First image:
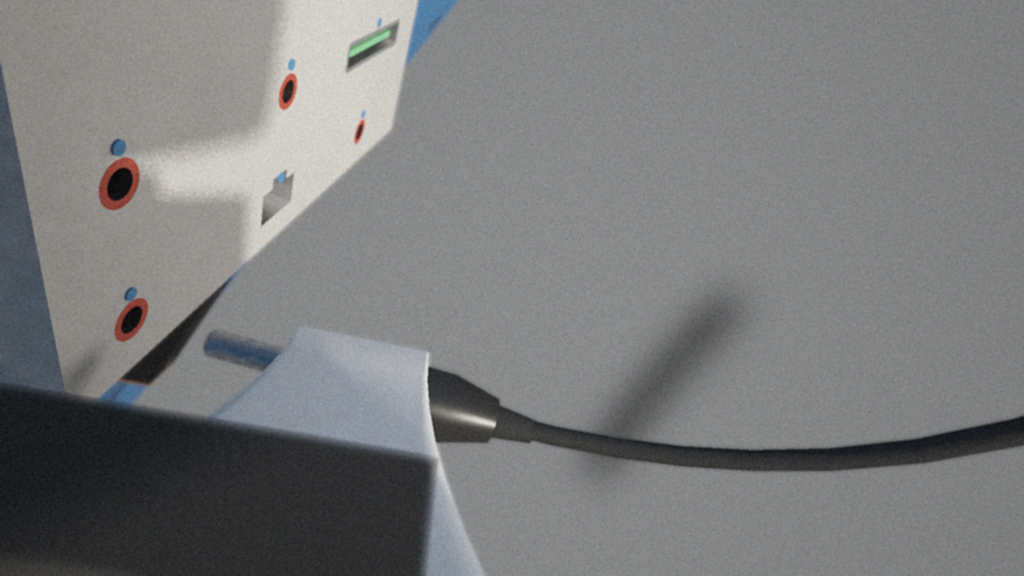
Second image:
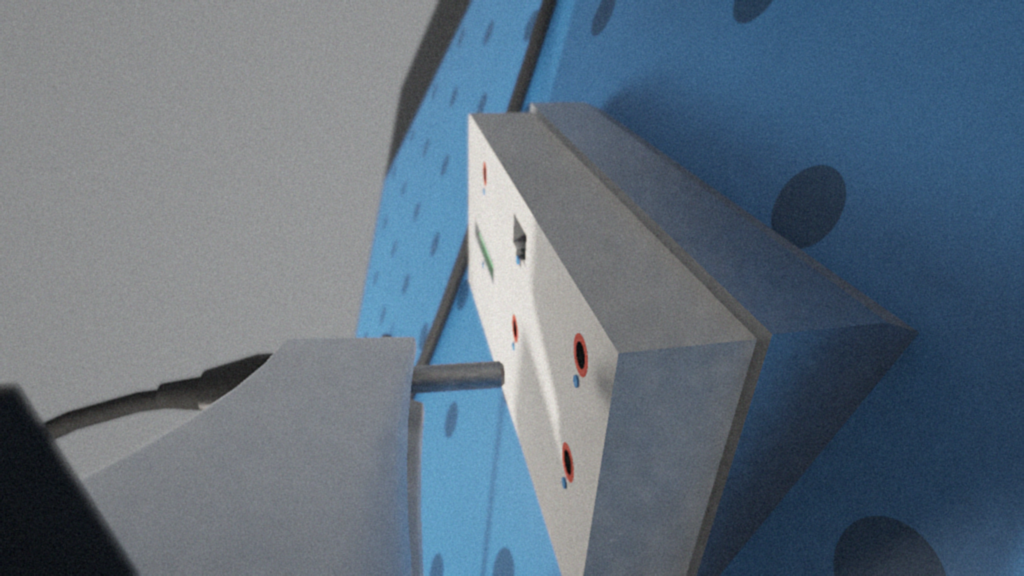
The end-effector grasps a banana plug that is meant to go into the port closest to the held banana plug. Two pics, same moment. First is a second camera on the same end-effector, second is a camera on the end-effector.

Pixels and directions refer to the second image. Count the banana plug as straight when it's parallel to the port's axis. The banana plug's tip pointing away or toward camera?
toward
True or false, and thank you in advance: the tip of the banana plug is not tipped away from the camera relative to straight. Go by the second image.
True
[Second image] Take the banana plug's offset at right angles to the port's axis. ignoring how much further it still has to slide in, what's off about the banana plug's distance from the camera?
it's too far
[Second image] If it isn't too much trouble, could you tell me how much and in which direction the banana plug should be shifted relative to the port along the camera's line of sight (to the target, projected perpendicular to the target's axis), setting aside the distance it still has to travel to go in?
0.9 mm toward the camera
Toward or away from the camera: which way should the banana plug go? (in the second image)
Toward the camera
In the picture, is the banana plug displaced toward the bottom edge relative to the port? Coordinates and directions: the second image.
Yes
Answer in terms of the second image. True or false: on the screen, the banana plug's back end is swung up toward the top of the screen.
True
